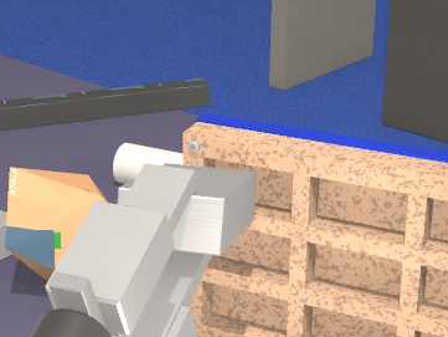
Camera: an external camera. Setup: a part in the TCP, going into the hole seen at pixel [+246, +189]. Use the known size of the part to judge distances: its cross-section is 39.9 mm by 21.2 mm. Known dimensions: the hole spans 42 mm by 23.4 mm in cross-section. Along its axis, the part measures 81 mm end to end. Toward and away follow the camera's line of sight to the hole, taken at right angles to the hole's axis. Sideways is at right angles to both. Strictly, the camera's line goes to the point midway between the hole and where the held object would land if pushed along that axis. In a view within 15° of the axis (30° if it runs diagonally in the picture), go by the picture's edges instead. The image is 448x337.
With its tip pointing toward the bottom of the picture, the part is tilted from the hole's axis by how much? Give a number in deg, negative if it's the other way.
1

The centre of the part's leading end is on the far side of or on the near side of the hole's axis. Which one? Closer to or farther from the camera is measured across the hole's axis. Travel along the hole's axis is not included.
Far side

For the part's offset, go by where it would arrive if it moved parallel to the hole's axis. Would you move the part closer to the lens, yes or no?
Yes
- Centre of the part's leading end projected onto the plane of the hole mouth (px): (220, 182)
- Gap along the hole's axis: 11.0 mm

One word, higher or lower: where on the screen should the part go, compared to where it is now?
lower
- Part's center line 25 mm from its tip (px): (198, 199)
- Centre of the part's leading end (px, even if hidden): (210, 191)

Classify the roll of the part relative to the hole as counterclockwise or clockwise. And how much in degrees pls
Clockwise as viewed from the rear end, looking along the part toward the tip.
1° counterclockwise
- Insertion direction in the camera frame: [0.47, -0.36, 0.81]
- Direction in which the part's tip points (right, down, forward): [0.26, -0.12, 0.96]

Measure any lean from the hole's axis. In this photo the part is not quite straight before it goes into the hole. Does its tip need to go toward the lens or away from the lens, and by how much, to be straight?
Toward the lens, 20°
